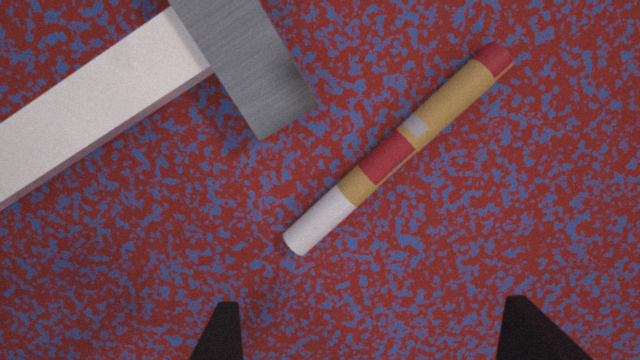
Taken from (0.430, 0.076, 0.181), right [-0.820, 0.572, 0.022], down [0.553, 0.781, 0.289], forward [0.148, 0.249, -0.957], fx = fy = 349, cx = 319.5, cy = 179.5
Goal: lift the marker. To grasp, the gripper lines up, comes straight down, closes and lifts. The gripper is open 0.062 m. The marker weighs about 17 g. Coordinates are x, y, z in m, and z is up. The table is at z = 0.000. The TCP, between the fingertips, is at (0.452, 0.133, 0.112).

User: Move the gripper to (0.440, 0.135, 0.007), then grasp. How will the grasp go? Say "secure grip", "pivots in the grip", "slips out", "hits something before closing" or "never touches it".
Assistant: secure grip

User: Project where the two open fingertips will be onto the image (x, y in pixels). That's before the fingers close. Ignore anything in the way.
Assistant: (301, 182) and (419, 181)

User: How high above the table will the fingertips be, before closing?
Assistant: 0.007 m
